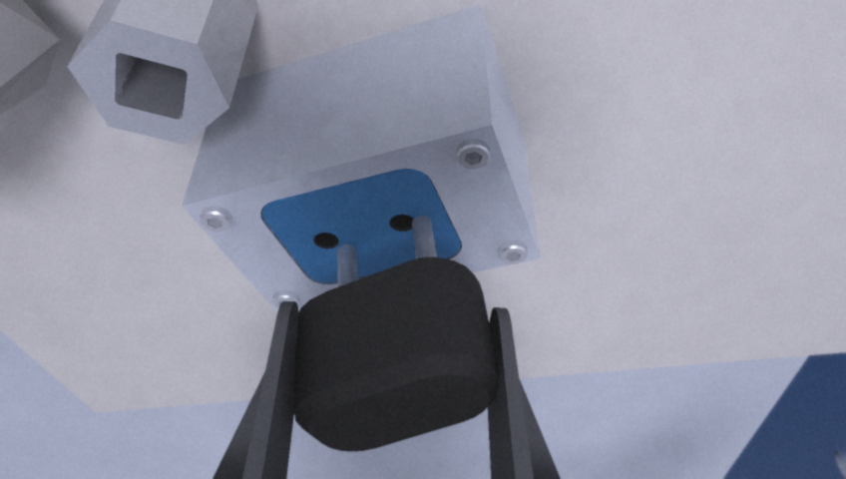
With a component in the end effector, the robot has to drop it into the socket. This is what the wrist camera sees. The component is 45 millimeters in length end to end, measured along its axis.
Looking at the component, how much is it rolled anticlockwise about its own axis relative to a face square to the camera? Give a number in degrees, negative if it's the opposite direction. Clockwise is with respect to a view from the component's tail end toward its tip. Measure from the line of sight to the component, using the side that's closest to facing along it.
23

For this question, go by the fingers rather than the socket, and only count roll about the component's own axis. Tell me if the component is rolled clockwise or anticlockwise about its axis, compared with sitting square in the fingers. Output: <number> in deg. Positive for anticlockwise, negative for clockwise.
27

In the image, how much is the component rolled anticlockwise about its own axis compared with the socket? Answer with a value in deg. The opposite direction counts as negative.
4

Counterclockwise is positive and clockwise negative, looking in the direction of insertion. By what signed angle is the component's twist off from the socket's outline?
+4°

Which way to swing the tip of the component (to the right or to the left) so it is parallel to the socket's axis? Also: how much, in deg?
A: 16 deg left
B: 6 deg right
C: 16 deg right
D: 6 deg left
B

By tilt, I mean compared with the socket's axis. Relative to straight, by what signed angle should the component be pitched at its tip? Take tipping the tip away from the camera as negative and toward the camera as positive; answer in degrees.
+3°

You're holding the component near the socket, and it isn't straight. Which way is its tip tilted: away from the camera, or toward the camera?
away

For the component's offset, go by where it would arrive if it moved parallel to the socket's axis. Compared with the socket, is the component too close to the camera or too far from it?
Too close

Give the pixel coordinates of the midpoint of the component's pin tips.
(383, 235)

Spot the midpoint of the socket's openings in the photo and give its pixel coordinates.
(363, 232)

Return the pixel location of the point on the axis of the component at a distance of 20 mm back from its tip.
(389, 305)

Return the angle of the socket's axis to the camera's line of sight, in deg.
50

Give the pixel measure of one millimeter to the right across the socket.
4.4

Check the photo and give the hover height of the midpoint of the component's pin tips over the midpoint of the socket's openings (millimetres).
1.4

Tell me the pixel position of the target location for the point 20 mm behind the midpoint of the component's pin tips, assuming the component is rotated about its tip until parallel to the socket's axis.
(379, 308)

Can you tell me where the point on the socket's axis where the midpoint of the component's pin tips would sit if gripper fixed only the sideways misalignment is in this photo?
(363, 236)

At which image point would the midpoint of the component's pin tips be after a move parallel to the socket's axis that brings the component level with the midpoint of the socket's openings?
(383, 230)
